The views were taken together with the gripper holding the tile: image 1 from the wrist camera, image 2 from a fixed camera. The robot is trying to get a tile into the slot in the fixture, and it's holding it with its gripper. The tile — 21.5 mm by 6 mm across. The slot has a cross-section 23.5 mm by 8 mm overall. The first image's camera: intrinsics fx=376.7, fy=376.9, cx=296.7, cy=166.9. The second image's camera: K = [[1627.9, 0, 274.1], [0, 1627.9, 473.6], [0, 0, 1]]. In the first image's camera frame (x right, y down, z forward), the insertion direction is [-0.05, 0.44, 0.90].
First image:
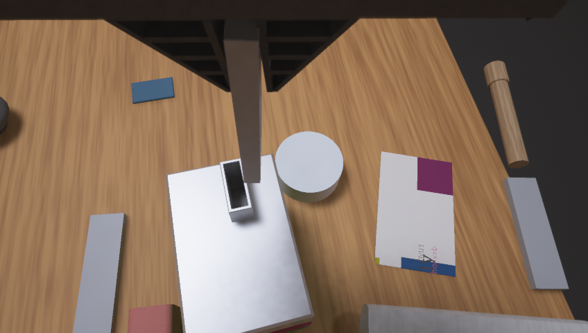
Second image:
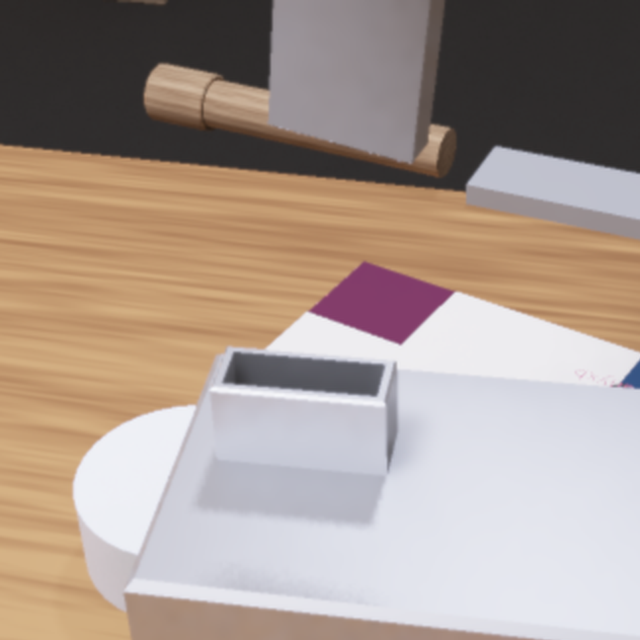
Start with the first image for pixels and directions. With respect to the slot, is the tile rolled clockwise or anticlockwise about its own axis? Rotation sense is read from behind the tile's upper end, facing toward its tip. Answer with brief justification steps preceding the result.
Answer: Across its tip, its midline runs from (245, 156) to (261, 156)
Matched to the slot, that would run from (245, 157) to (260, 154)
So it's rolled about 13° clockwise
=> Clockwise
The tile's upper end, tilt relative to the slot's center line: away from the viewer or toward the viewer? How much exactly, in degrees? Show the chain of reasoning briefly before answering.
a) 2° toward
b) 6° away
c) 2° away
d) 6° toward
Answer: Tip at (253, 156)
50 mm back along its center line: (248, 81)
If it were straight, that would be at (241, 66)
The difference has a component of 15.1 px toward the viewer
At about 3.09 px/mm, that's 15.1 / 3.09 = 4.9 mm
Its upper end leans asin(4.9 / 50) = 6° that way, so its tip points away from the viewer
=> d
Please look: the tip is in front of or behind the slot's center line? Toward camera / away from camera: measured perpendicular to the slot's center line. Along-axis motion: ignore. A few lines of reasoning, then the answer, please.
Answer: The first image: tip at (253, 156), slot at (235, 184)
The second image: tip at (347, 135), slot at (303, 373)
Let g be the gap along the axis, d the offset away from the first image's camera, and s the offset to the right in the first image
s ≈ 9.4 mm
In the first image it looks 8.6 mm out along the axis: 0.41 g + 0.91 d - 0.06 s = 8.6
In the second image it looks 32.5 mm out along the axis: 0.79 g + 0.15 d + 0.59 s = 32.5
Solving: g = 35.2 mm, d = -5.8 mm
=> In front
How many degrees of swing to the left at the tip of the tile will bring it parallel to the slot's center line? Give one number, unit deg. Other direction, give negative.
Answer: -1
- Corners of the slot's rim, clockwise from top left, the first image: (222, 163), (239, 160), (248, 205), (231, 209)
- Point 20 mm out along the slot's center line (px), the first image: (230, 165)
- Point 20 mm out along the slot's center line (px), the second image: (297, 261)
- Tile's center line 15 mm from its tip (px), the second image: (355, 34)
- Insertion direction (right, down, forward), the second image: [0.06, 0.75, 0.66]
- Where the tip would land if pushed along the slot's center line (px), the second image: (353, 340)
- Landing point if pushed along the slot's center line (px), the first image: (257, 191)
